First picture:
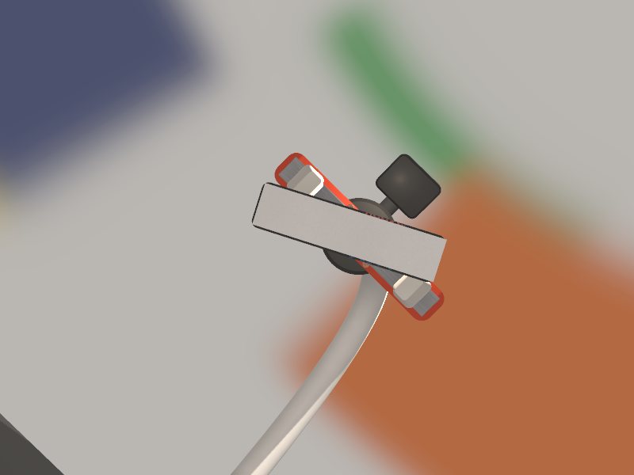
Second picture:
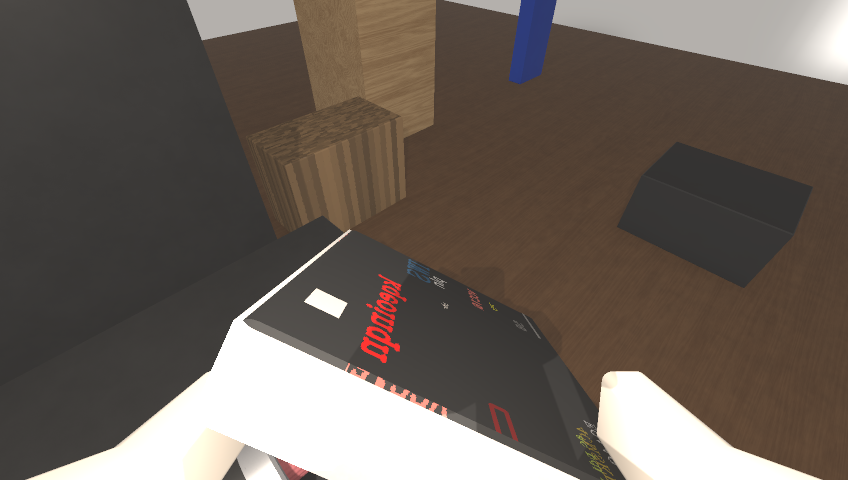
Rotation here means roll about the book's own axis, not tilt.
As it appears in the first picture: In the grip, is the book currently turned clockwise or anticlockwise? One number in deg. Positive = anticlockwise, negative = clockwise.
27
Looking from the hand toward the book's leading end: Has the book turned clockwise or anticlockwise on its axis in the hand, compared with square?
Clockwise
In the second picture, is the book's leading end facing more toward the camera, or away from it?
Away
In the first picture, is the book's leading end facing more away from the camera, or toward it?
Toward
